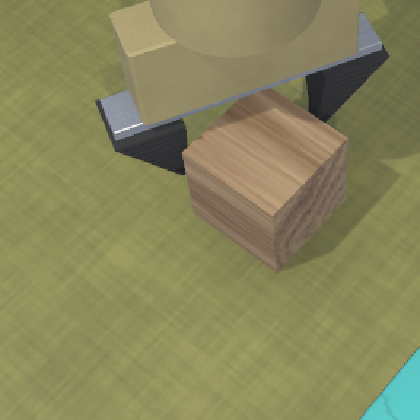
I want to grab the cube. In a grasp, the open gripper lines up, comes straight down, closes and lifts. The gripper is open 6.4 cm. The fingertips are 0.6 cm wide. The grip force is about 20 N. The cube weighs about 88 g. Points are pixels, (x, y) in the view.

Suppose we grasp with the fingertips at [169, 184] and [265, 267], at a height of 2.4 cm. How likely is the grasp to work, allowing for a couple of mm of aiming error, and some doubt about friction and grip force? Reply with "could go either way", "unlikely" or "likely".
could go either way
